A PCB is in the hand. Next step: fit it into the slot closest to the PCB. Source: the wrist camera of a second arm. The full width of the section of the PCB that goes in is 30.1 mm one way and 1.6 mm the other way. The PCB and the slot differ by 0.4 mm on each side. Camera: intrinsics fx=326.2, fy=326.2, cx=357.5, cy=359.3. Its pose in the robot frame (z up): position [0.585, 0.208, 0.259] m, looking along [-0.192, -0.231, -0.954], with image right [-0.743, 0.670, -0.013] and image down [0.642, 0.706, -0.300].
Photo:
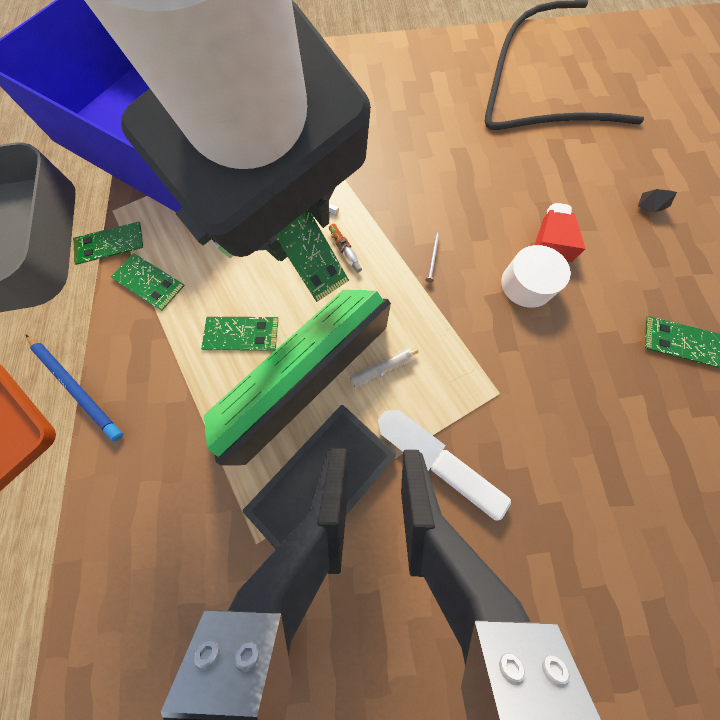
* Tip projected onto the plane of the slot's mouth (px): (342, 304)
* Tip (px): (332, 291)
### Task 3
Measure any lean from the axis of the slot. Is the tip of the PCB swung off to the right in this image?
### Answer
No.
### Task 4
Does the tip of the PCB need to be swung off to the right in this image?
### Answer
Yes.
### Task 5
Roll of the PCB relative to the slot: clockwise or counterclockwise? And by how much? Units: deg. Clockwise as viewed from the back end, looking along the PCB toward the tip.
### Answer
Clockwise, 10°
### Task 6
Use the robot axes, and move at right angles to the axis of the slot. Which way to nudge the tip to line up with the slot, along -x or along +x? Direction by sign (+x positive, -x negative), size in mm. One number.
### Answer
6
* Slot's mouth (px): (336, 308)
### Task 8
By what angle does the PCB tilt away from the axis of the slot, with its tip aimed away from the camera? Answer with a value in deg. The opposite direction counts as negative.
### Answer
-2
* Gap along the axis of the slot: 13 mm
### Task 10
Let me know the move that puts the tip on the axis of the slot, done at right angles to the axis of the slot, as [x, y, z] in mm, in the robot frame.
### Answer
[5.7, 0.0, -0.5]
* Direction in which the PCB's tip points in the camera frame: [0.48, 0.77, 0.42]
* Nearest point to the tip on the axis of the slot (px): (327, 296)
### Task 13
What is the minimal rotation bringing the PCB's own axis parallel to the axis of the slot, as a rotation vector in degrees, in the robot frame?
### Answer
[0, 4, 4]
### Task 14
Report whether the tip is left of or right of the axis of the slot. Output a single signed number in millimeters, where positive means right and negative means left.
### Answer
6
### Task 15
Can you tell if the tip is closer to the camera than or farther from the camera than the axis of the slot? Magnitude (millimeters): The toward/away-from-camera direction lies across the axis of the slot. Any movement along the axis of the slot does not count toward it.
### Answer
Hard to tell from this view: somewhere between 5 mm closer and 6 mm farther. I'd look again from closer, or from another side.
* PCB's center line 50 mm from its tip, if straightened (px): (290, 233)
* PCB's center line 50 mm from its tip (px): (295, 229)
